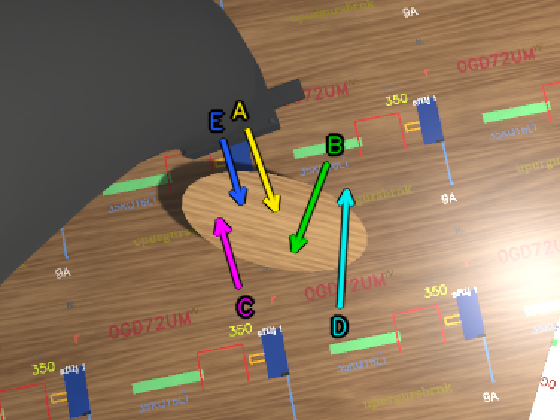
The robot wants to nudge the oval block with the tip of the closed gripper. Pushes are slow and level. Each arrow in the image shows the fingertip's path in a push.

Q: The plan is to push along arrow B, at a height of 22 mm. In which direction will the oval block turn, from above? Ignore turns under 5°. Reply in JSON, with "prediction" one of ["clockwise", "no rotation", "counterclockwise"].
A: {"prediction": "clockwise"}
